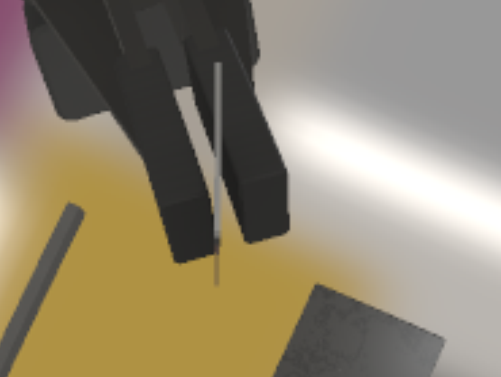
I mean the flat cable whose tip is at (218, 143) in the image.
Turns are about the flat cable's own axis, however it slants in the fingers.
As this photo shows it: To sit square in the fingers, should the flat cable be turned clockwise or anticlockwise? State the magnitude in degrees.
anticlockwise, 17°
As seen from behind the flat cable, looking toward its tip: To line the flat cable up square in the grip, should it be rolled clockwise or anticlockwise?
clockwise
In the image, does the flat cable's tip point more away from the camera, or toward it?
toward
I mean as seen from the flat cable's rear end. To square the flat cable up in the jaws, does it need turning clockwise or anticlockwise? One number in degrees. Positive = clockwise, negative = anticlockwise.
17
